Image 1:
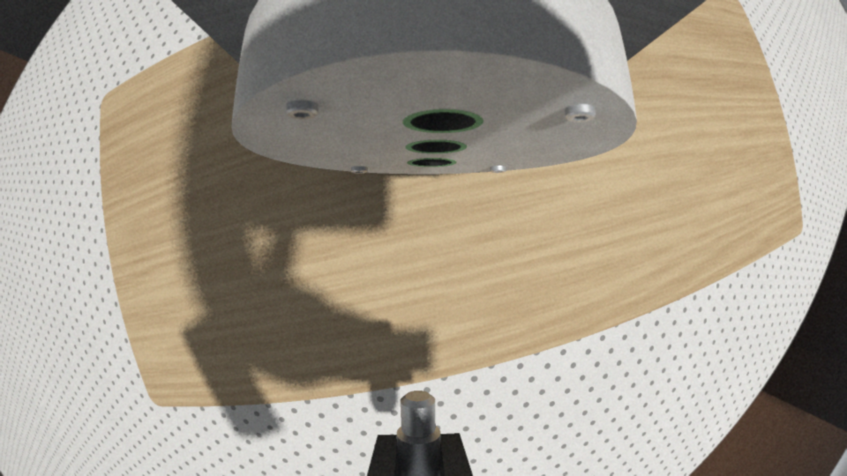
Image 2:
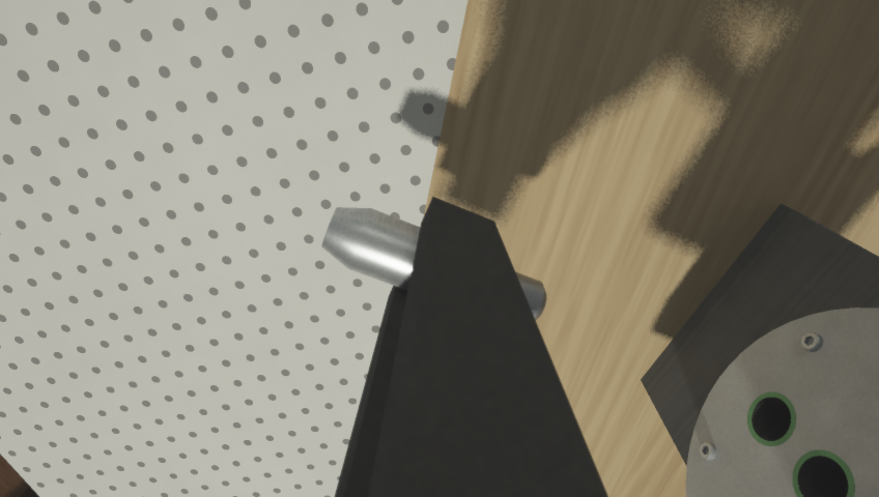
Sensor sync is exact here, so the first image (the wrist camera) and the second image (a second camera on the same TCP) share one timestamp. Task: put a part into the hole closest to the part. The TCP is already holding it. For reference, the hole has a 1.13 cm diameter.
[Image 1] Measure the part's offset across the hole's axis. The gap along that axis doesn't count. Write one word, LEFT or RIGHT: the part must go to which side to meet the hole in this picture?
RIGHT

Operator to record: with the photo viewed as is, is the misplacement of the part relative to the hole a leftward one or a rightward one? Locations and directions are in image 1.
Leftward

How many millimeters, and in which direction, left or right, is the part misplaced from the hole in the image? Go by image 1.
4.5 mm, left

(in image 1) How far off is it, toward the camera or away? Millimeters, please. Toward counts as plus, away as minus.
-2.2 mm

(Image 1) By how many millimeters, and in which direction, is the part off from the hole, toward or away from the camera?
2.2 mm away from the camera
